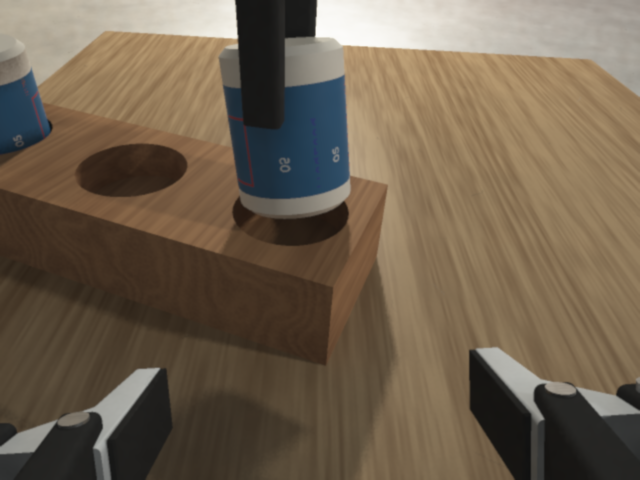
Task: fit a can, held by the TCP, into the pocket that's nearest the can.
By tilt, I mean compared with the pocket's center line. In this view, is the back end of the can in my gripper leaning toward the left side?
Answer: Yes
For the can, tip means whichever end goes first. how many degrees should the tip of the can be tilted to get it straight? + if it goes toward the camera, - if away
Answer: -12°
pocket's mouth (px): (291, 209)
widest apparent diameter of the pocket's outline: 116 px
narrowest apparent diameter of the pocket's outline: 66 px
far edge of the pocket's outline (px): (292, 179)
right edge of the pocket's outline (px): (348, 211)
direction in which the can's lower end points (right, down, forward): [0.07, 0.90, 0.44]
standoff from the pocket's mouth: 3.6 mm
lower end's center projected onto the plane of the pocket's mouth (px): (296, 209)
